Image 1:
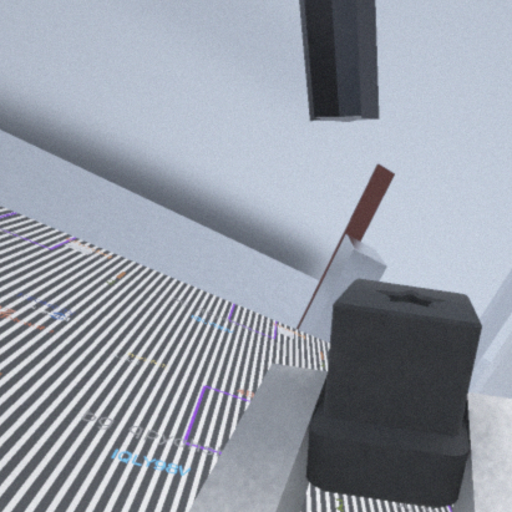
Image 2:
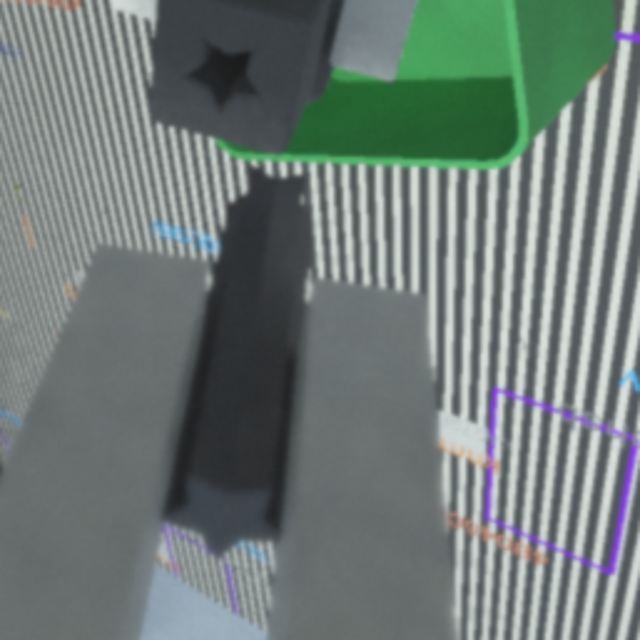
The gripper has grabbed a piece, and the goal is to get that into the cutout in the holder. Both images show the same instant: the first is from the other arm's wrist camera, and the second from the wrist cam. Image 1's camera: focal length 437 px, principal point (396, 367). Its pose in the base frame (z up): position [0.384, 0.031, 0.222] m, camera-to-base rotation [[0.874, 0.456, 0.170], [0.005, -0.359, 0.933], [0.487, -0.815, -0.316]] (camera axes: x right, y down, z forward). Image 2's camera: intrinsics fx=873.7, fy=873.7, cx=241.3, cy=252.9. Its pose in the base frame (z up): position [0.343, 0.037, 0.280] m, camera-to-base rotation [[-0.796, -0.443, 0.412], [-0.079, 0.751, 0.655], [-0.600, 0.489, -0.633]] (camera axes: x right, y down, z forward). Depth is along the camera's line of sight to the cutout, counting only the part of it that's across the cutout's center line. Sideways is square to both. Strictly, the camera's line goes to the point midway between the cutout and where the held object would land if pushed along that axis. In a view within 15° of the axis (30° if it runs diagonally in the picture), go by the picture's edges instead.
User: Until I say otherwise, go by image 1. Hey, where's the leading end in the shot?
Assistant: (342, 119)
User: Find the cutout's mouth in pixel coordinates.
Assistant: (410, 297)
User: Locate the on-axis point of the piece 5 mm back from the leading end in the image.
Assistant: (339, 63)
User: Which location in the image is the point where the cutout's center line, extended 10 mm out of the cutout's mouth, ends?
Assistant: (422, 211)
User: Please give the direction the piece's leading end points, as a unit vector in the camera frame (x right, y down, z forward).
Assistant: [0.02, 0.91, 0.42]
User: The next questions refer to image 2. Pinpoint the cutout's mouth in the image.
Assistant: (223, 75)
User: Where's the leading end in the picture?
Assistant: (272, 199)
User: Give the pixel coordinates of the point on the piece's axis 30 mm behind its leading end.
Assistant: (232, 462)
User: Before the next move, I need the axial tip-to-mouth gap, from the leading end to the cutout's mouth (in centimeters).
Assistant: 1.8 cm
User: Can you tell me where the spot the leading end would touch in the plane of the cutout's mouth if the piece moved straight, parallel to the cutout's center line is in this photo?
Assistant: (314, 100)
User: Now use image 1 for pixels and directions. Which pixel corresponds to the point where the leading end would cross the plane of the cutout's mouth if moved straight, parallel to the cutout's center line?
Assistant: (329, 285)
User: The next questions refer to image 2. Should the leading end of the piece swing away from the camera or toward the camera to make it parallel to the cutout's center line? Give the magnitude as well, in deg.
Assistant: toward, 6.5°
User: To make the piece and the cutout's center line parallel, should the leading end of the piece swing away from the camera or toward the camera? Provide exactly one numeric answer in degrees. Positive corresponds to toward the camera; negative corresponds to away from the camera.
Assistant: 6.5
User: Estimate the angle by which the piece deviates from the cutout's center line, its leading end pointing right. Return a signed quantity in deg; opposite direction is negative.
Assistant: -7.2
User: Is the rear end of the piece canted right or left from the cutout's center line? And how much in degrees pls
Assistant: right, 7.2°
